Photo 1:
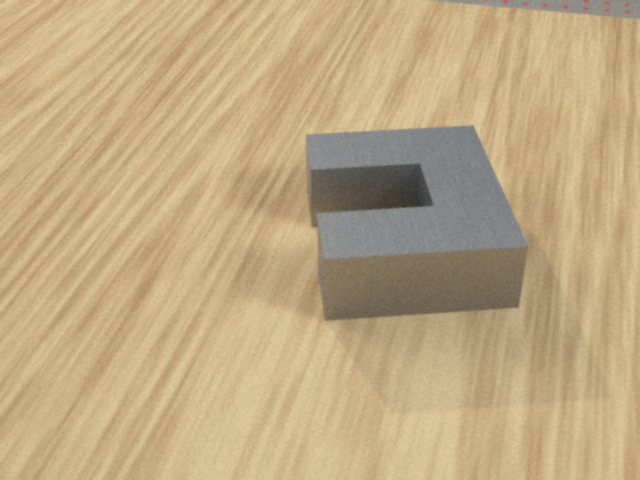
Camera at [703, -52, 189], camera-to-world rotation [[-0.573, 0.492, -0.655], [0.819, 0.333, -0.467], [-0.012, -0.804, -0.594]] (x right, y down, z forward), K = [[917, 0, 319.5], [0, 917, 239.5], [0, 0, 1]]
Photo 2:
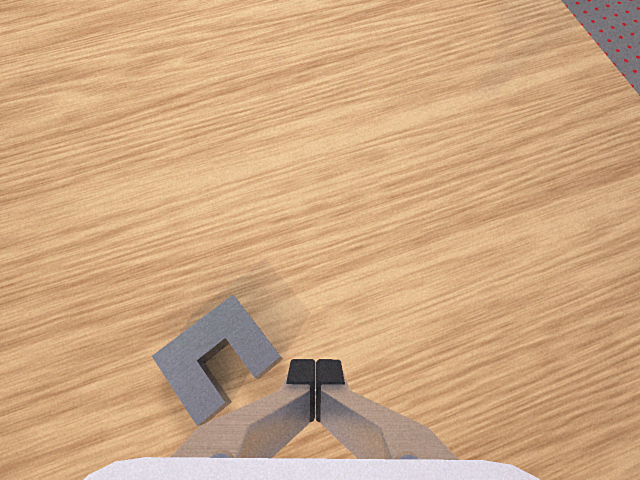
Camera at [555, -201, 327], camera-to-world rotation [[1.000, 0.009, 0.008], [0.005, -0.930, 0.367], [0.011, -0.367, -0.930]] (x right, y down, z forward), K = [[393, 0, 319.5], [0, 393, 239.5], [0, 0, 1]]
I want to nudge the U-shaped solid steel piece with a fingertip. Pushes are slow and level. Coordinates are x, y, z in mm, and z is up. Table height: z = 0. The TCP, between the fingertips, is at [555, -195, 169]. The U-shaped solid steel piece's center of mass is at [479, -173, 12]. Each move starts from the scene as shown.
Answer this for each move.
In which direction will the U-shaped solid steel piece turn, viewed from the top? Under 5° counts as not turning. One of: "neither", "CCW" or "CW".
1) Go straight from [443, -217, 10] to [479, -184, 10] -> CCW
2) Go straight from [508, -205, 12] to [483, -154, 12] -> CCW
